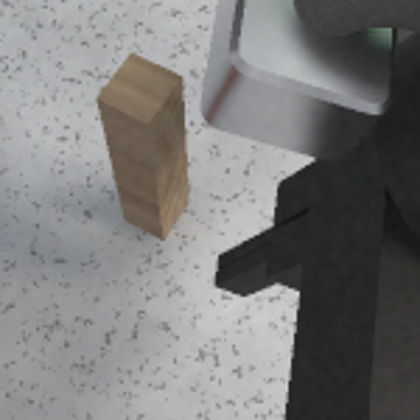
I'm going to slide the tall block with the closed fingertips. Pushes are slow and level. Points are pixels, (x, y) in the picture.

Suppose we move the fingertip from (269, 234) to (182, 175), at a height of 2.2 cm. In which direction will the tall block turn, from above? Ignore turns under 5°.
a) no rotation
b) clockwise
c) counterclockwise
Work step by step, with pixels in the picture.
In the picture, it goes mostly left.
The center of mass is at (149, 157). Projected to the push's height, it's at (153, 187).
The push's line passes above the center of mass.
Pushing left, above the center of mass, turns it counterclockwise.
Answer: c
